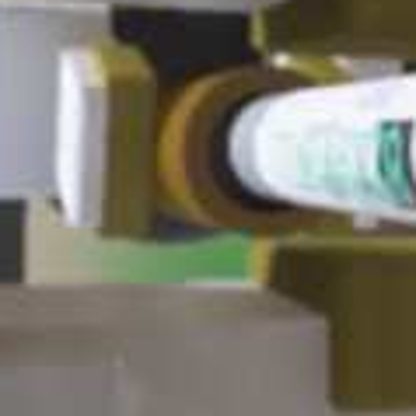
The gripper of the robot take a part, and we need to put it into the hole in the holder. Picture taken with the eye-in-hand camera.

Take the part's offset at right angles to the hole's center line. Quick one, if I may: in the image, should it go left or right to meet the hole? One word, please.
right

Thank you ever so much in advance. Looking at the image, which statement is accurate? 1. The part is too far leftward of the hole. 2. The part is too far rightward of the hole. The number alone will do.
1
